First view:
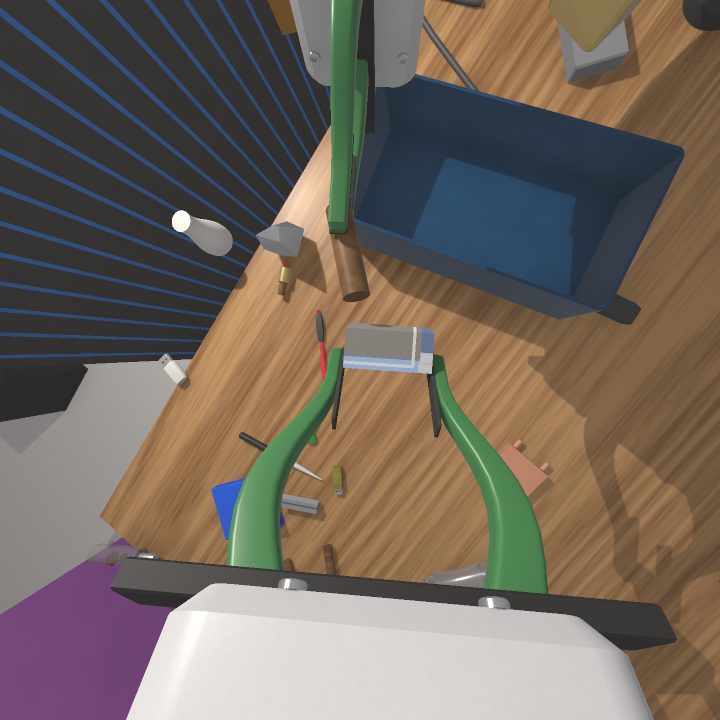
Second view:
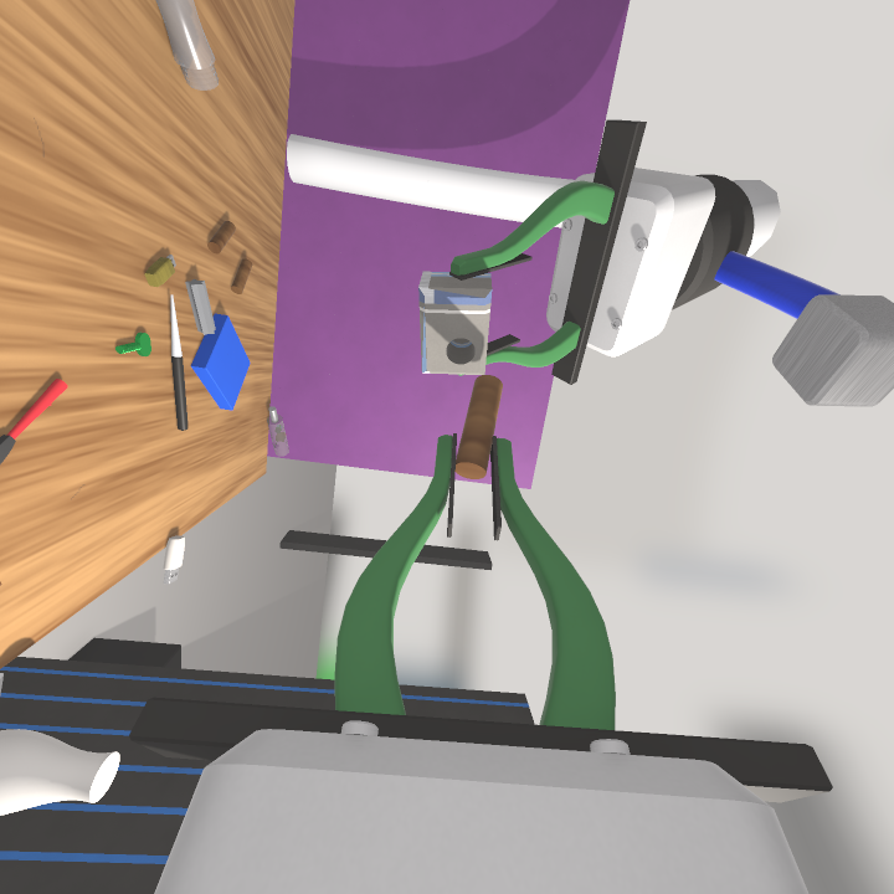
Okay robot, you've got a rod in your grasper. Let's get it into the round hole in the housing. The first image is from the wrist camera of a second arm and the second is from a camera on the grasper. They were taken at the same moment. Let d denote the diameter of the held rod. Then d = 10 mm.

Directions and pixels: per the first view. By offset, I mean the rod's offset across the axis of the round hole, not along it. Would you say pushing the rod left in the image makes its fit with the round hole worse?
Yes
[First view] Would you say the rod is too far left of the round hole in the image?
Yes
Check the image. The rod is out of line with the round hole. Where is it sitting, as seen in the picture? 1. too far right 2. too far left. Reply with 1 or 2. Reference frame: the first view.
2
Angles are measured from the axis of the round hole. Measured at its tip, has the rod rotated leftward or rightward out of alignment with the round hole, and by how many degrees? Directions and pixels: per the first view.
Rightward, 15°
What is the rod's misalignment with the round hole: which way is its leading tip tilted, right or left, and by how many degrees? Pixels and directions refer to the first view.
Right, 15 degrees
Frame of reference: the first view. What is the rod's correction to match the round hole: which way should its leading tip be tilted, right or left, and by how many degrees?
Left, 15 degrees
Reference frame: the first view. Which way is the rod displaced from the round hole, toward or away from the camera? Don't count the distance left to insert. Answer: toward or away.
toward
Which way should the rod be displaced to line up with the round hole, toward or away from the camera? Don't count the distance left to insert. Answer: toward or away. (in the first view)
away
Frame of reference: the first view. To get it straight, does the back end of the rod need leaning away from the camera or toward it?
Toward the camera
